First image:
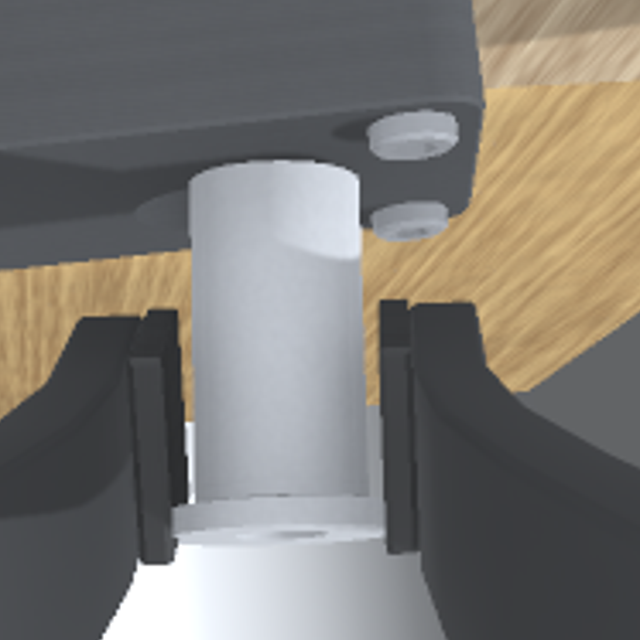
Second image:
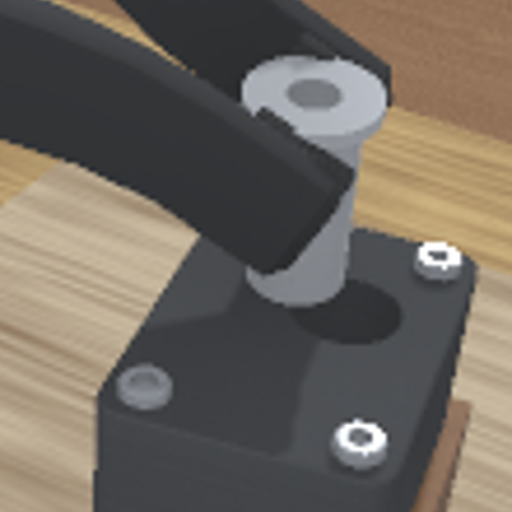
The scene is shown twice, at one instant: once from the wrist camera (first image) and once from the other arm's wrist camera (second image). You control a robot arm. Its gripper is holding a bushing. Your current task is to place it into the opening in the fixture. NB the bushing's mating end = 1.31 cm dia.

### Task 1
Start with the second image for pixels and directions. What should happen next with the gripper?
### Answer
Tilt the bushing's back end 4° farther from the camera, pivoting on its tip. Move the bushing 7 mm right and 6 mm closer to the camera. Then slide it straight in.
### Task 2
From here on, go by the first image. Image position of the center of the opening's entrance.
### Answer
[225, 206]
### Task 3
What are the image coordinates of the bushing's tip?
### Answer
[274, 183]
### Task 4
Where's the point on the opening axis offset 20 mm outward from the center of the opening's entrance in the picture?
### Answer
[249, 447]
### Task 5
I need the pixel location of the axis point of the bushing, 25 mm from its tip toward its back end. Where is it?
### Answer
[282, 503]
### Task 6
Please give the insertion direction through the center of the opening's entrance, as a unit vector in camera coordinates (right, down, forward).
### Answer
[-0.12, -0.96, 0.24]
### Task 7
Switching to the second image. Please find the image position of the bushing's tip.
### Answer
[295, 273]
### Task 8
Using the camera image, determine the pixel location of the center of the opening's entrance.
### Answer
[346, 310]
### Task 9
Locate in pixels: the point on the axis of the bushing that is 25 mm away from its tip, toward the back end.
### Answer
[312, 111]
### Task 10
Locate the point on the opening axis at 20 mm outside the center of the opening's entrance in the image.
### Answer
[367, 176]
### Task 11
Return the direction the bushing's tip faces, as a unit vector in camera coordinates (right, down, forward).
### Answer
[-0.03, 0.66, 0.75]
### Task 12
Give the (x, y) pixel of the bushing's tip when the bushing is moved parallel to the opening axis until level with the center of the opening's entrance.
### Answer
[294, 278]
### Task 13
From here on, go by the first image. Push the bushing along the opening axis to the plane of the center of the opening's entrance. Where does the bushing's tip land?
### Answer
[273, 174]
